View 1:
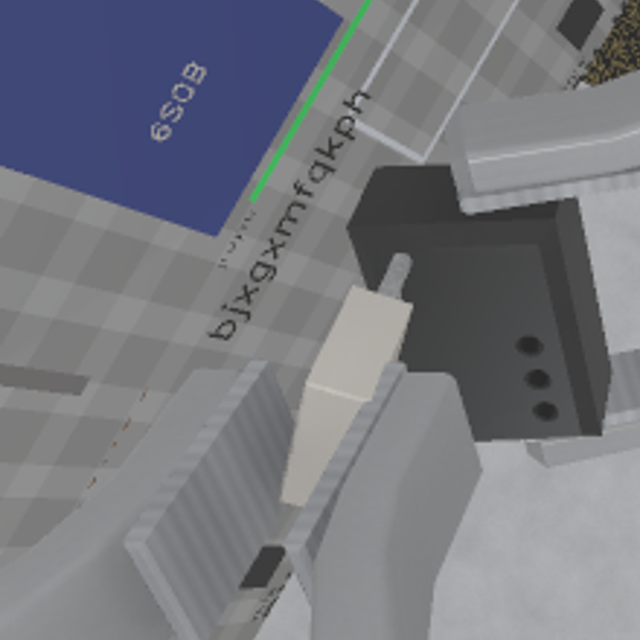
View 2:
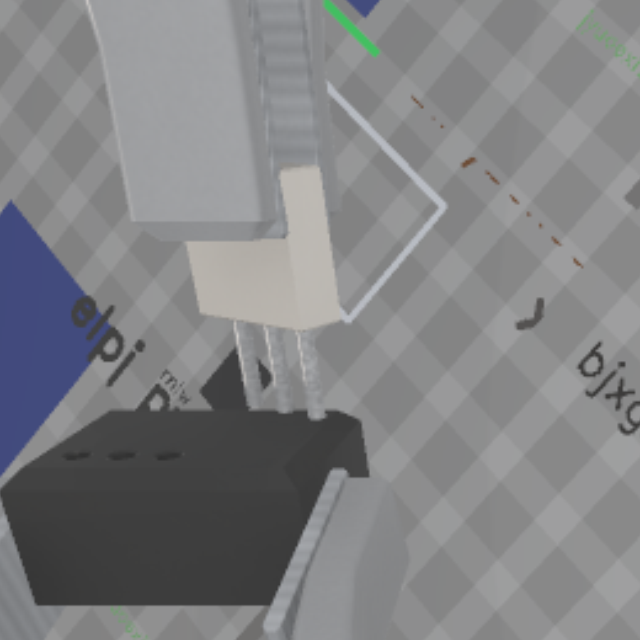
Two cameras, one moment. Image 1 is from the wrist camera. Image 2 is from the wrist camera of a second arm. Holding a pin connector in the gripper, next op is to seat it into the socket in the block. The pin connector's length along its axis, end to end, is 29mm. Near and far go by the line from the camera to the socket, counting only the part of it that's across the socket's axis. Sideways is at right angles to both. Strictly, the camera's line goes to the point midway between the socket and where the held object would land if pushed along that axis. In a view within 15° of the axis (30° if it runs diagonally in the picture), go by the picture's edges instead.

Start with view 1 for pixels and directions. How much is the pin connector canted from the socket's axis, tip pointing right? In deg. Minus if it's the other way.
1
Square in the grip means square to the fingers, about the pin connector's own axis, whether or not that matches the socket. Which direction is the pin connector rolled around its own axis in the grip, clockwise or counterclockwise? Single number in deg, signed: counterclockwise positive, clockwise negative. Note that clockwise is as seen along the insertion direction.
-26
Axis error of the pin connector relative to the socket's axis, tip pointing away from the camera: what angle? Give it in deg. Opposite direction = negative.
1
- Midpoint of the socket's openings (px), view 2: (123, 454)
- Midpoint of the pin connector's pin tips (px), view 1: (393, 295)
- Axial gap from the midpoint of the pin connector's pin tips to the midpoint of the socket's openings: 0.0005 m
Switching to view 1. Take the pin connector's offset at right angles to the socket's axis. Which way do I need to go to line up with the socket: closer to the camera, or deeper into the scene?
Deeper into the scene.
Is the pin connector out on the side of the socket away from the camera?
No
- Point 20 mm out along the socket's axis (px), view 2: (74, 272)
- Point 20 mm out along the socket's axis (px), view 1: (512, 488)
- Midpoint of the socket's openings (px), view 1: (537, 379)
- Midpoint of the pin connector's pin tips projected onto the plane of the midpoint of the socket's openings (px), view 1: (394, 292)
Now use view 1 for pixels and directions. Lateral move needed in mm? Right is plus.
18.2 mm
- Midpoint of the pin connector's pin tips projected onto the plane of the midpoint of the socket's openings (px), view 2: (287, 414)
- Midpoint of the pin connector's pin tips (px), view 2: (286, 410)
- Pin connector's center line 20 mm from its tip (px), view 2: (257, 242)
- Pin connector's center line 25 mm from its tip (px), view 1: (333, 430)
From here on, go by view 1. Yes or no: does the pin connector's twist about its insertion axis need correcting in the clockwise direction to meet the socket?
No
